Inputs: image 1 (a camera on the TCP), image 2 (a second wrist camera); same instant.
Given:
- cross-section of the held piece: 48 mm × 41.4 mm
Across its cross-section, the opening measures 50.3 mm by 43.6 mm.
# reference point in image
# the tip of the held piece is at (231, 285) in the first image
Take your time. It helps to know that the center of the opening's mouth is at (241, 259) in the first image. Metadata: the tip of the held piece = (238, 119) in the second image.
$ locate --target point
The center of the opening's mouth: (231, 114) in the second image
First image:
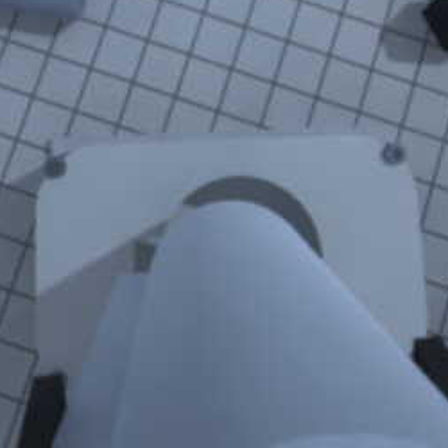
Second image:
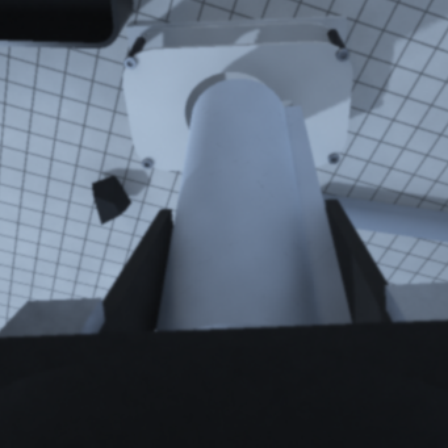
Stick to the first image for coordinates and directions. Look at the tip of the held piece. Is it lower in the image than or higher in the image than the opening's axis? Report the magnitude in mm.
lower, 3.7 mm
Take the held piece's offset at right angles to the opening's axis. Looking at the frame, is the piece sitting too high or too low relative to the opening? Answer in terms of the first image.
Too low
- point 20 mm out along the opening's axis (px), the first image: (248, 279)
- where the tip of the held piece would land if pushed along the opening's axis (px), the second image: (238, 107)
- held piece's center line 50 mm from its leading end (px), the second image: (238, 191)
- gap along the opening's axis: 10.8 mm
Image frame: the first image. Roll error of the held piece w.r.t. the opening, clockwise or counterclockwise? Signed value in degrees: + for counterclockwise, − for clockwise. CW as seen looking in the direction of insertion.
+3
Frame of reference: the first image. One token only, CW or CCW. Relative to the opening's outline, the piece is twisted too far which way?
CCW
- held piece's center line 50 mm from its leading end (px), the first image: (252, 364)
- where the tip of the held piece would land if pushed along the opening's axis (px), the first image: (228, 274)
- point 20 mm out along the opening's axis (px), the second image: (230, 138)
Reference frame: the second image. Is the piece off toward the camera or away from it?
toward
